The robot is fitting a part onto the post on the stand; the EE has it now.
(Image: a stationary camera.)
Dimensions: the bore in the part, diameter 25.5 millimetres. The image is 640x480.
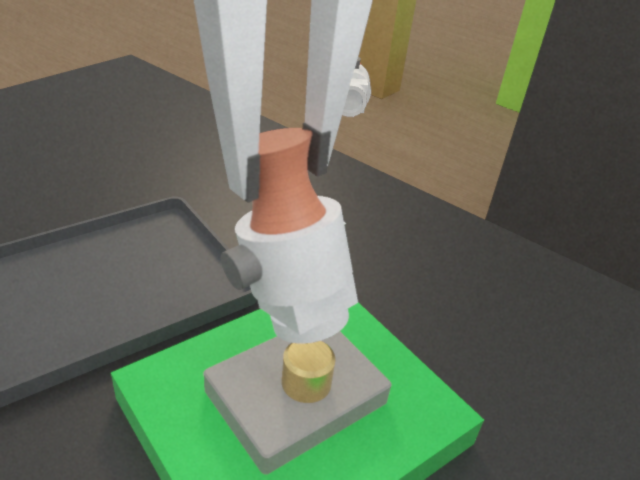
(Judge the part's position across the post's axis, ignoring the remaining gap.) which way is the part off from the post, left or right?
left
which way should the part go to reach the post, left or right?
right
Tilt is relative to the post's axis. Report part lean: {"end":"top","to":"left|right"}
{"end":"top","to":"left"}
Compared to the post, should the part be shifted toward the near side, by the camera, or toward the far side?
Toward the far side, 2 mm.
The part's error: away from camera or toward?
Toward the camera.
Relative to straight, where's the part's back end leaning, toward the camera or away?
It's leaning away from the camera.
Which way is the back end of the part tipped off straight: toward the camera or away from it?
The back end is tipped away from the camera.
